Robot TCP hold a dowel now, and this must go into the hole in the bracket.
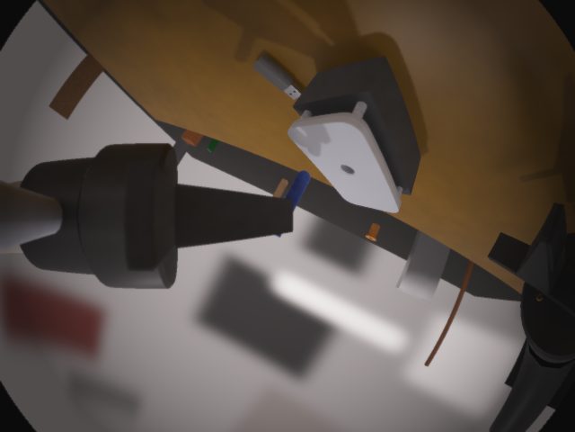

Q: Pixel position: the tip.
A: (306, 171)
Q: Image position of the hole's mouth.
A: (346, 170)
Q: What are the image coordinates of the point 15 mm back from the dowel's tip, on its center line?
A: (295, 193)
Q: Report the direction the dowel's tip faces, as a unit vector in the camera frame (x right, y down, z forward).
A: [0.45, -0.87, 0.20]
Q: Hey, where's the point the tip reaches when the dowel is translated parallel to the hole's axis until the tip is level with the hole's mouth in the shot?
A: (314, 156)
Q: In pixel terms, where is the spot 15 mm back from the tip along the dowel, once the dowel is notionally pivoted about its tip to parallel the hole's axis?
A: (294, 193)
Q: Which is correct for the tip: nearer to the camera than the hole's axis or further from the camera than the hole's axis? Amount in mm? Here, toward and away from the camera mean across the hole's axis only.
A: Further, 3.9 mm
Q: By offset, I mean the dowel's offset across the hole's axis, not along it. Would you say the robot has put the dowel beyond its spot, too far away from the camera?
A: Yes
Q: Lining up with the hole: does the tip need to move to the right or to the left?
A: Right
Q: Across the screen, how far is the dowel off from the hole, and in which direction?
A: 20.8 mm to the left
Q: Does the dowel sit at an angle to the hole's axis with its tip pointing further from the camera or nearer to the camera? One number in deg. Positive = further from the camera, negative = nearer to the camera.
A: +3
